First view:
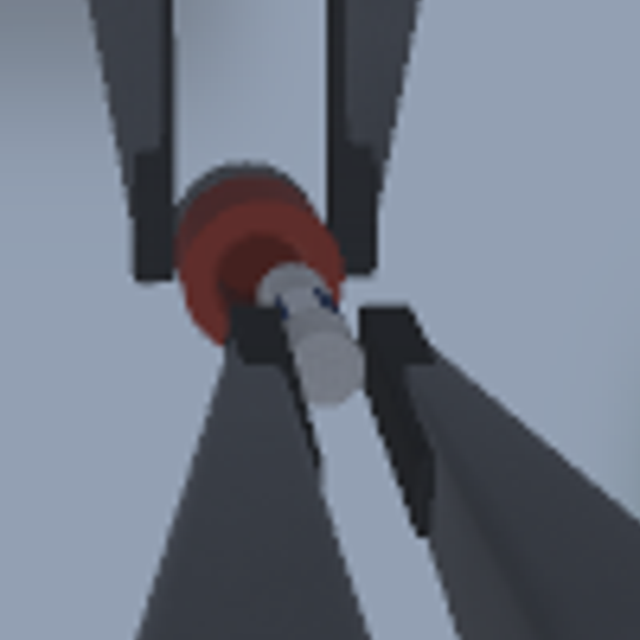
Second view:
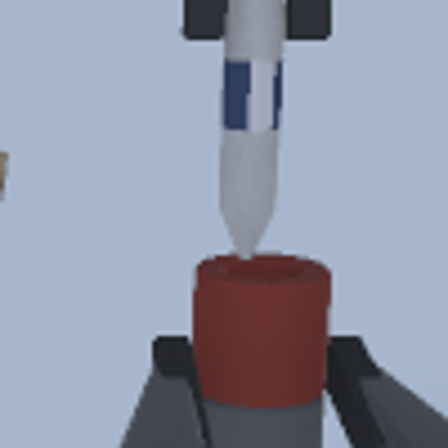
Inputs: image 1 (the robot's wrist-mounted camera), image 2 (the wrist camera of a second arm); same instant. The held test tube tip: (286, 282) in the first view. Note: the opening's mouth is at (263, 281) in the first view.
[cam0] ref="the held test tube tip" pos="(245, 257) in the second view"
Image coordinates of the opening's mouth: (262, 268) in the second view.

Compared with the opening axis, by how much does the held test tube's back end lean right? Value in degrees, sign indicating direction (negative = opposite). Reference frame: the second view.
0
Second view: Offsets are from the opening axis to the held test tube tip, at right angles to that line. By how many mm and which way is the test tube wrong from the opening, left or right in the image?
2.7 mm left
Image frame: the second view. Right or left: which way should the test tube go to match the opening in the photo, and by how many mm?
Right, 2.7 mm
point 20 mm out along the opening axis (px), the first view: (279, 321)
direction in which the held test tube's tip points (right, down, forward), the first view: [0.01, -0.29, 0.96]
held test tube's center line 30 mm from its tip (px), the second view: (253, 54)
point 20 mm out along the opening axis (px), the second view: (268, 136)
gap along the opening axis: 1.8 mm
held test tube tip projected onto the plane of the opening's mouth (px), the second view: (245, 268)
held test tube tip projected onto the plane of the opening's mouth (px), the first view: (284, 279)
